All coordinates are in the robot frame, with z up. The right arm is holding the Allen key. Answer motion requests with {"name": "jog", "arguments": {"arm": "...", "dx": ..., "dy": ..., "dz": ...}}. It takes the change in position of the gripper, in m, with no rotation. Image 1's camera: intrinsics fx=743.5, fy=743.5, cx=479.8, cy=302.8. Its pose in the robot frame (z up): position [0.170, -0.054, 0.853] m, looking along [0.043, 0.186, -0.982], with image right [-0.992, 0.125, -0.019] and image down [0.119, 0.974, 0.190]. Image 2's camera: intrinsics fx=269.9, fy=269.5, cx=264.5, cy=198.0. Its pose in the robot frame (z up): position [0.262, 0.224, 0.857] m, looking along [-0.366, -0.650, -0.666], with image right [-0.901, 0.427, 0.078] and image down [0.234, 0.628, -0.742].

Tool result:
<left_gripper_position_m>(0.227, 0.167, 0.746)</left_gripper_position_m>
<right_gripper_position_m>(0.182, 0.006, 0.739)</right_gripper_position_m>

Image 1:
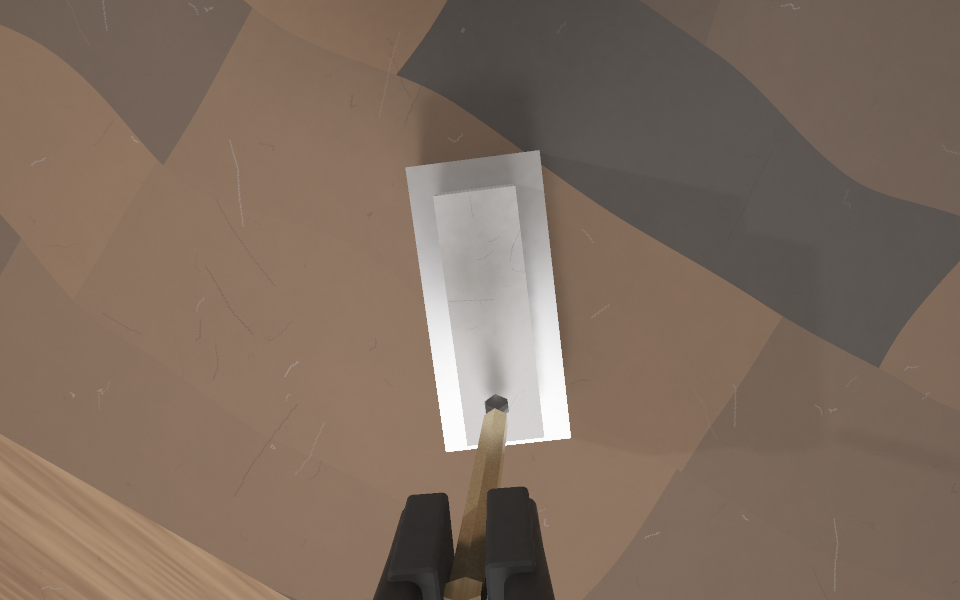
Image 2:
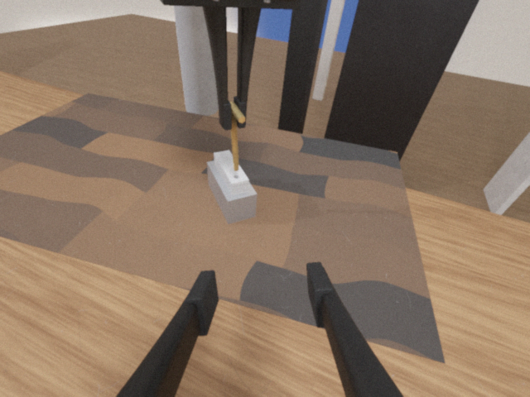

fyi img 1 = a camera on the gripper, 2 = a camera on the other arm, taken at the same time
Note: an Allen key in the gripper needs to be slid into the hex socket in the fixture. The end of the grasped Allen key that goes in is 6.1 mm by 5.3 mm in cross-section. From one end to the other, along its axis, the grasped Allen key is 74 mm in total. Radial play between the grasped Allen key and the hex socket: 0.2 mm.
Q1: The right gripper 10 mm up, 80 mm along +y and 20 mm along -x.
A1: {"name": "jog", "arguments": {"arm": "right", "dx": -0.020, "dy": 0.080, "dz": 0.010}}
